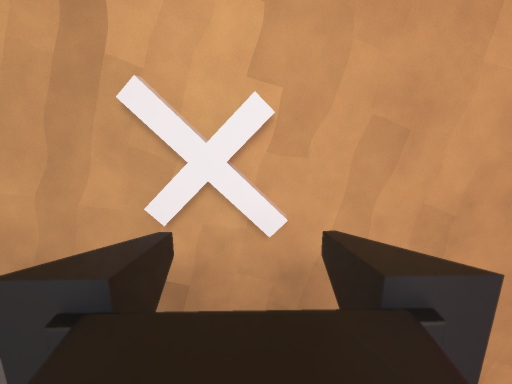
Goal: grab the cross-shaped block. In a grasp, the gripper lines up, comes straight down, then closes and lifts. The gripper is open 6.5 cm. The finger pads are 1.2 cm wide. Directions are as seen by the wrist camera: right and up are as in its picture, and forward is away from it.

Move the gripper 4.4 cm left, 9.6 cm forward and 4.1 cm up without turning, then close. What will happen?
A finger hits the cross-shaped block on the way in.
